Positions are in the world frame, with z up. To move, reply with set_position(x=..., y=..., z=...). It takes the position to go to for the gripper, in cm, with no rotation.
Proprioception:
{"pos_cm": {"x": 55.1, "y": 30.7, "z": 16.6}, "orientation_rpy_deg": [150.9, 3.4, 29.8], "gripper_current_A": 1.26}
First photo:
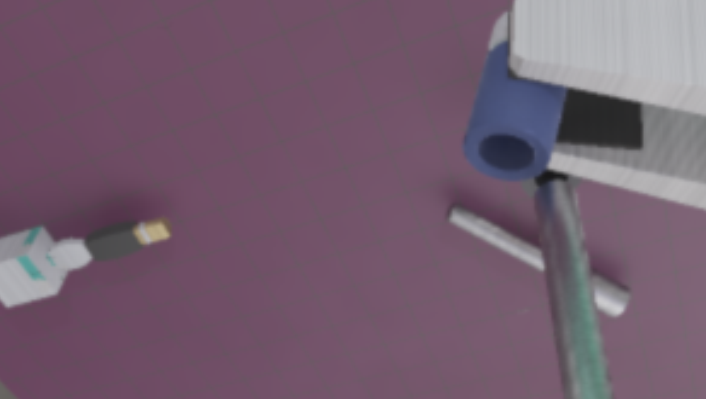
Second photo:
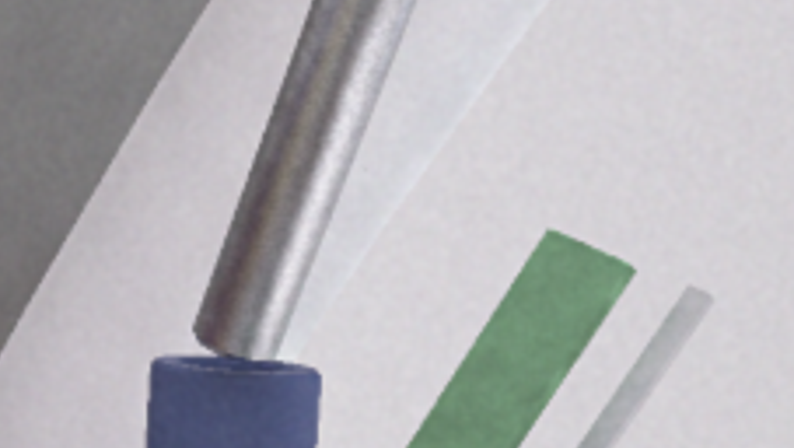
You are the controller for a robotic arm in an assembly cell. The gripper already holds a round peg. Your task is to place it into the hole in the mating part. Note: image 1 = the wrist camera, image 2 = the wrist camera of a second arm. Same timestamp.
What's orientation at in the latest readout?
[150.9, 3.4, 29.8]
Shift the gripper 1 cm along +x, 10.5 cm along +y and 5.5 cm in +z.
set_position(x=56.1, y=41.2, z=22.1)
